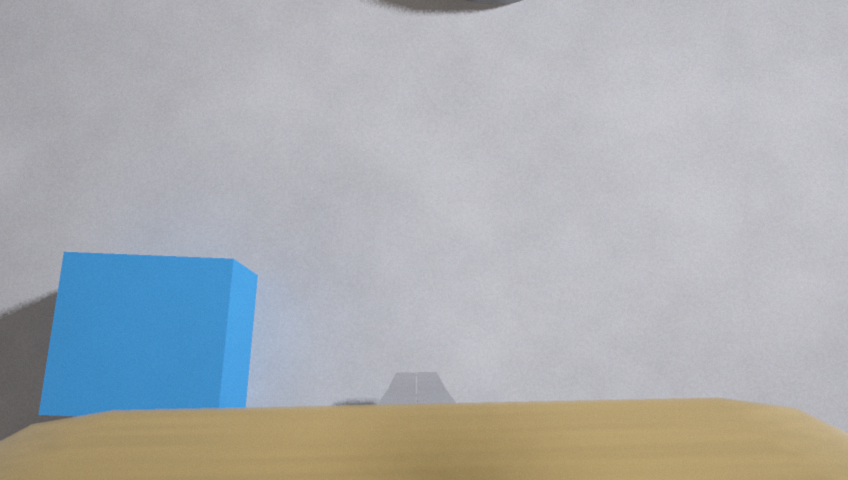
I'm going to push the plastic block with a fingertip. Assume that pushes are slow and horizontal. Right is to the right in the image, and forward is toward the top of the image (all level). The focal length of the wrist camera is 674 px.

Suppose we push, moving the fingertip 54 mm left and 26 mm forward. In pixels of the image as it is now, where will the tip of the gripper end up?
[200, 271]

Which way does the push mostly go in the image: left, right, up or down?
left

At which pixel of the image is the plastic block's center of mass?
[158, 338]

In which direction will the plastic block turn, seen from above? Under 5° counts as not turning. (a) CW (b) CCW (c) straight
b

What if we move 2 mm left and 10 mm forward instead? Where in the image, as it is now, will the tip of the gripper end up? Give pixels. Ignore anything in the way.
[407, 339]

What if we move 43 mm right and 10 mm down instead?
[581, 379]

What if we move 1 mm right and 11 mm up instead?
[420, 379]

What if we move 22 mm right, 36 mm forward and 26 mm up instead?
[518, 210]
